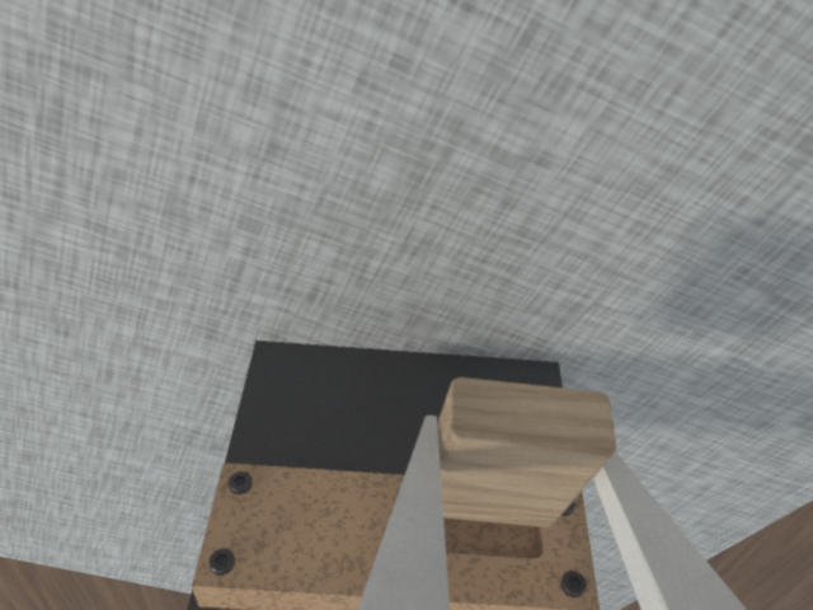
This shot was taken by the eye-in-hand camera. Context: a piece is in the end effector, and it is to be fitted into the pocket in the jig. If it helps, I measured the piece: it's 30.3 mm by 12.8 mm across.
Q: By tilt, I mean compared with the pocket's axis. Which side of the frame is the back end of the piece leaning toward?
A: Right

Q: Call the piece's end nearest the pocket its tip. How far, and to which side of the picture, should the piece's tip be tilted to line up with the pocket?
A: 5.5° to the right

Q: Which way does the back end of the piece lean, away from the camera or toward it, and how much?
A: Toward the camera, 6.5 degrees.

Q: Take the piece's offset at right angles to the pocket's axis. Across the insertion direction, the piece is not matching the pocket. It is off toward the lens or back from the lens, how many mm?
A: Back from the lens, 1 mm.
